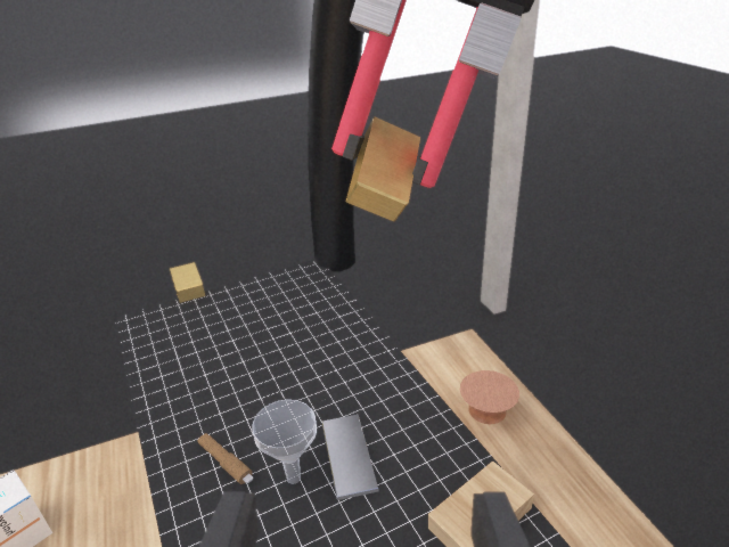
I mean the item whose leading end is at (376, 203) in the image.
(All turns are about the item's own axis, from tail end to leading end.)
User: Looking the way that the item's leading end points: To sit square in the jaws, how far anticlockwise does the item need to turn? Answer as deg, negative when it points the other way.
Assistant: -12
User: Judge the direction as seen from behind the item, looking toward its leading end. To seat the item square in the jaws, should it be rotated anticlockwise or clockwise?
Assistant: clockwise
